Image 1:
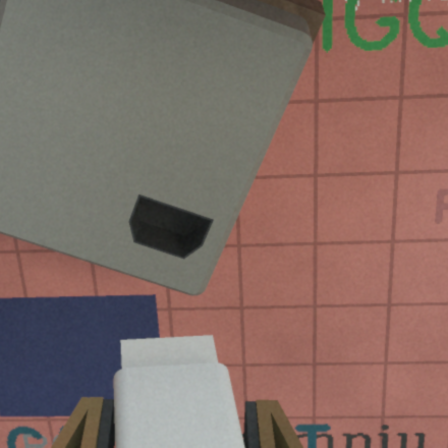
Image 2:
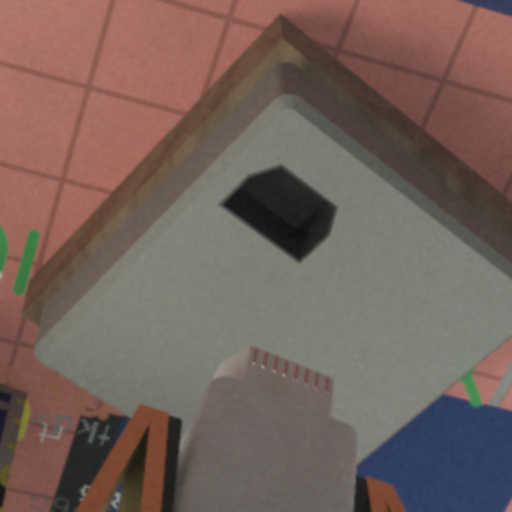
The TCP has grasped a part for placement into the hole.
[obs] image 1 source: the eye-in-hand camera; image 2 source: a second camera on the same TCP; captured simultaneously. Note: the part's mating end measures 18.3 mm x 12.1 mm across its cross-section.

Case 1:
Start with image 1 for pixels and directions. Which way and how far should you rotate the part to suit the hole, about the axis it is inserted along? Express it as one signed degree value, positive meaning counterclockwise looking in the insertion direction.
-19°
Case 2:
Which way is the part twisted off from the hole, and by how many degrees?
Counterclockwise, 19°
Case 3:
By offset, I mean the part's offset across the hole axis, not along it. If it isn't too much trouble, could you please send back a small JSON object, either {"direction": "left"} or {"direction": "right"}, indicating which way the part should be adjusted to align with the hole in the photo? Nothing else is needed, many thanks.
{"direction": "left"}
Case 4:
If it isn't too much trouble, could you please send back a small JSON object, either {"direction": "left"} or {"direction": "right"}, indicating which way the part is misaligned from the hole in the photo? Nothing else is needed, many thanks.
{"direction": "right"}
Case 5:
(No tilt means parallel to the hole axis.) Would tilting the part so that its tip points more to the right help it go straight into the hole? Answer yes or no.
yes
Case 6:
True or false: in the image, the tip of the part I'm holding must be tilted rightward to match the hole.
True
